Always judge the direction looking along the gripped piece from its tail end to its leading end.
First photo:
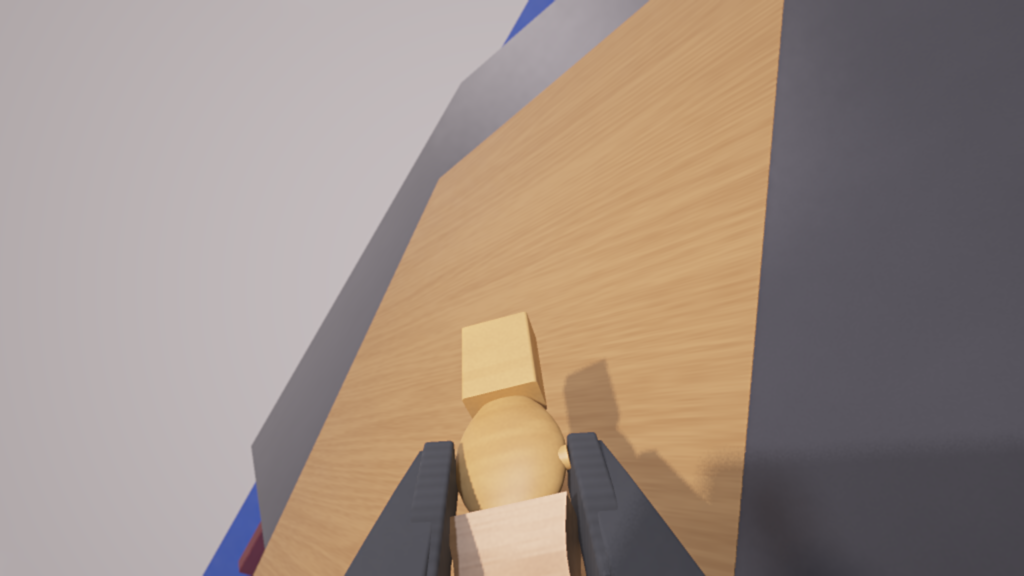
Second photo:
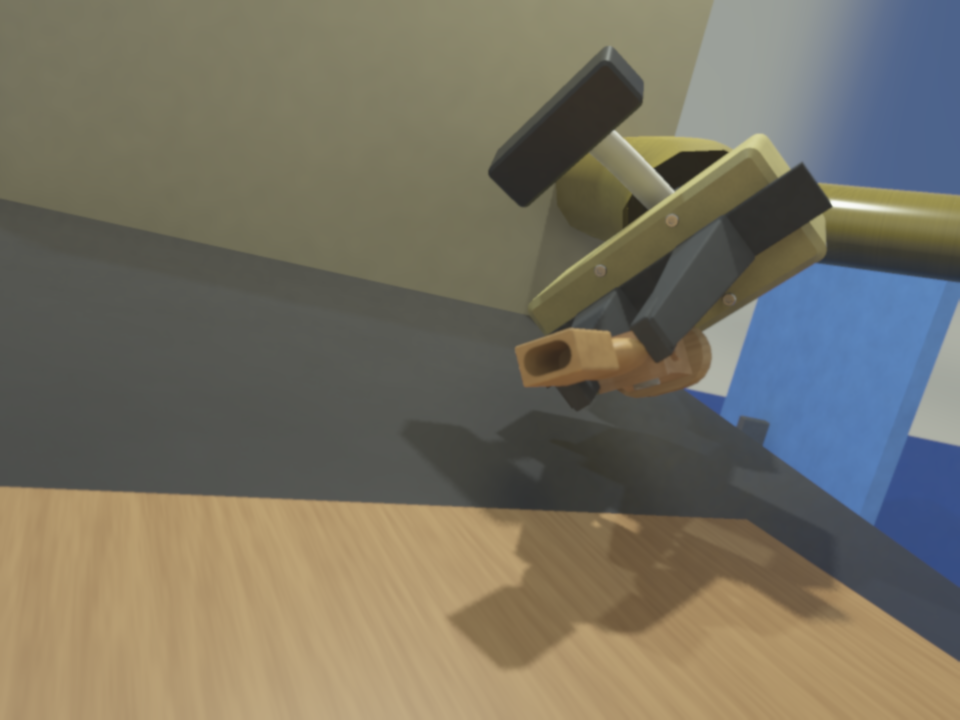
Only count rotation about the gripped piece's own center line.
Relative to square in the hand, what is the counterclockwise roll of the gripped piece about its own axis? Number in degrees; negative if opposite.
+14
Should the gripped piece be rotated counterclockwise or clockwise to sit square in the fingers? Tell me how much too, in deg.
14° clockwise
